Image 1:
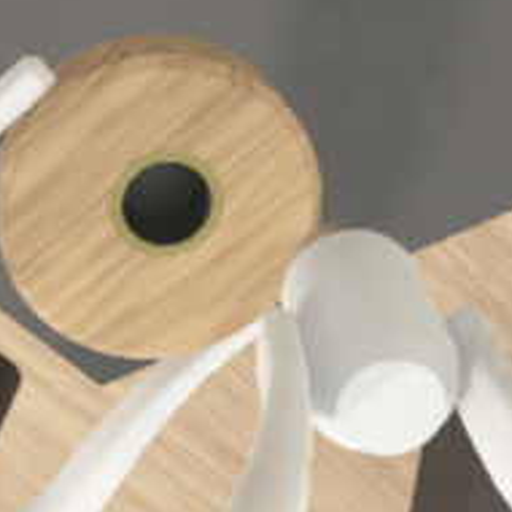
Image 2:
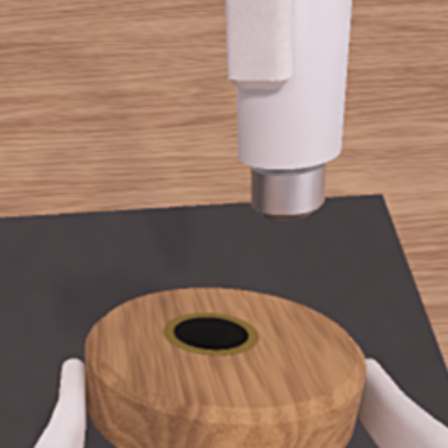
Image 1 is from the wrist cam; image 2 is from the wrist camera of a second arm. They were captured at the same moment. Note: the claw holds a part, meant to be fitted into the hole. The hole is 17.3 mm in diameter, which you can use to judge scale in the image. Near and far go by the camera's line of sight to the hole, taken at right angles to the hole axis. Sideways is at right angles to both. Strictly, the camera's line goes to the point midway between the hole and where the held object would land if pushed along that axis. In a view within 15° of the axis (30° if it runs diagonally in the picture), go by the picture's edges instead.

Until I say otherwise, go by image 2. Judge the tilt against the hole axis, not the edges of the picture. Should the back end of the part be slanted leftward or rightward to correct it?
It should be slanted rightward.
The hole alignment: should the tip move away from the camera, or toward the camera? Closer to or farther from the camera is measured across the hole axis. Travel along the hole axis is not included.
Toward
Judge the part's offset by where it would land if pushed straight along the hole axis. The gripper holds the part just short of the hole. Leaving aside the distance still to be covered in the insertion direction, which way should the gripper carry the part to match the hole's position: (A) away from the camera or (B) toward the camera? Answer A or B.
B
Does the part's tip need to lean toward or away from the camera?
It needs to lean toward the camera.
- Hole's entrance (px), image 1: [167, 204]
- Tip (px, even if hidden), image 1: [338, 260]
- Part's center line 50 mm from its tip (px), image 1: [389, 406]
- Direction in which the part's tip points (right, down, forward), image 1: [-0.02, -0.46, 0.89]
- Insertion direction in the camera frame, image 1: [-0.17, -0.50, 0.85]
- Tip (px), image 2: [286, 210]
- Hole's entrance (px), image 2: [210, 333]
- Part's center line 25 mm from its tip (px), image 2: [289, 100]
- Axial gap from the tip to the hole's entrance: 23 mm
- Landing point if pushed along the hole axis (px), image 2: [274, 298]
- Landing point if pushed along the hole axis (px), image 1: [305, 209]
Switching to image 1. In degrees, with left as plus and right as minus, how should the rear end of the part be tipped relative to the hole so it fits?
-6.2°
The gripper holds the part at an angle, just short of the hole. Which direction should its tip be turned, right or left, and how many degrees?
Left, 6.2 degrees
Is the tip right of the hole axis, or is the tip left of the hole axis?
Right
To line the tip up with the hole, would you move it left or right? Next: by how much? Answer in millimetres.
Left, 23 mm
